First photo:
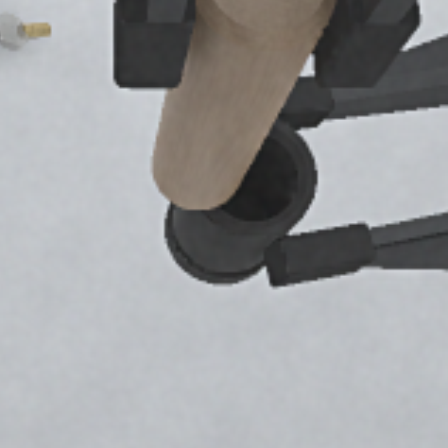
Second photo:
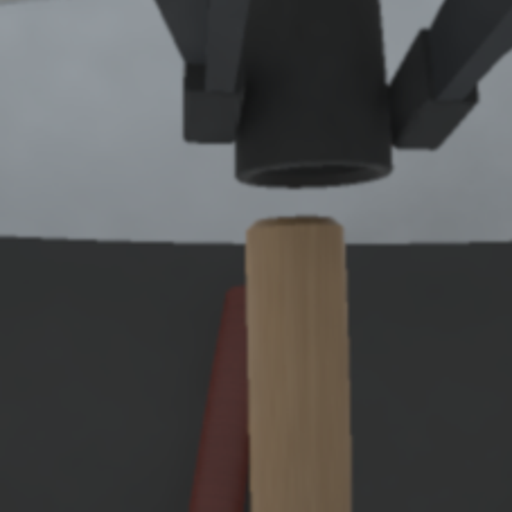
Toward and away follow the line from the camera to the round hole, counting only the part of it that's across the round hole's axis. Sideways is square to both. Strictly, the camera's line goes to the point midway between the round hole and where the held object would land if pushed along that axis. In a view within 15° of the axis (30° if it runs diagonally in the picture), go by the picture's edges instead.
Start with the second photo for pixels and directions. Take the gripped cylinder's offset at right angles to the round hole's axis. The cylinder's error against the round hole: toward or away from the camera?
Away
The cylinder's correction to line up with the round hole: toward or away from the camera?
Toward
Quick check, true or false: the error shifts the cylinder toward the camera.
False
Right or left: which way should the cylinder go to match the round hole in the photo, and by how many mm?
Right, 4.3 mm
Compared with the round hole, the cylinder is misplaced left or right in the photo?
Left
